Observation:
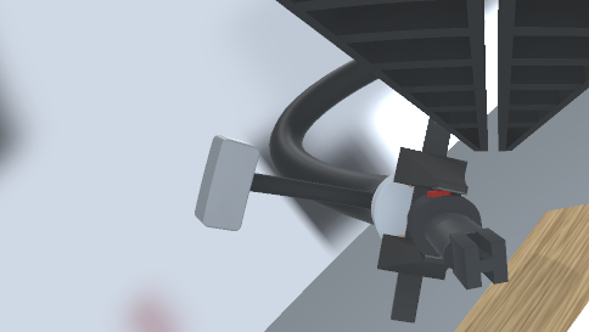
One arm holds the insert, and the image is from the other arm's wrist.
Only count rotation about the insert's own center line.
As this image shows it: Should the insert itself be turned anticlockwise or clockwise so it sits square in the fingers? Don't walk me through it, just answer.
Clockwise

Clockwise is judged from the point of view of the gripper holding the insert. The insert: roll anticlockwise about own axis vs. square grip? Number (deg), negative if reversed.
-19

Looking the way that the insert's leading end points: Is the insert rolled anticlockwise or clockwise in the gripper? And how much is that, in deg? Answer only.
19 degrees clockwise

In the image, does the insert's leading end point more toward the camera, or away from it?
Toward
